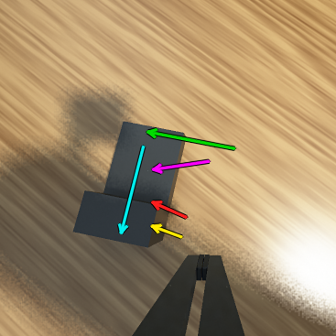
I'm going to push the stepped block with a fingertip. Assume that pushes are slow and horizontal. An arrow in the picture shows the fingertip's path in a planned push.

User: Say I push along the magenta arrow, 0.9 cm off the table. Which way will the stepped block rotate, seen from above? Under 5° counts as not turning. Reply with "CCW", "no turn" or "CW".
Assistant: CCW
